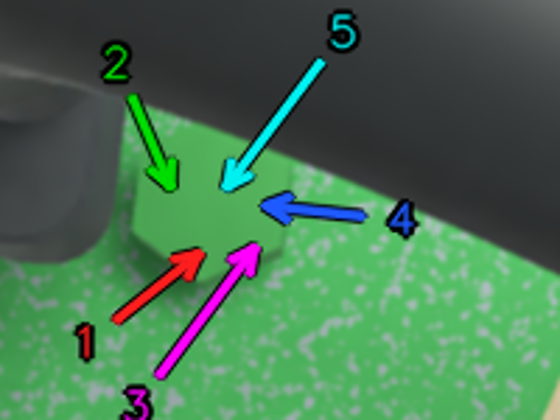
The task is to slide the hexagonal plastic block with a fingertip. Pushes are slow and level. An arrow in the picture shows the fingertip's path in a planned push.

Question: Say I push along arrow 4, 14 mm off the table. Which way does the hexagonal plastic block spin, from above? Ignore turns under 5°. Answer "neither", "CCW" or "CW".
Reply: neither
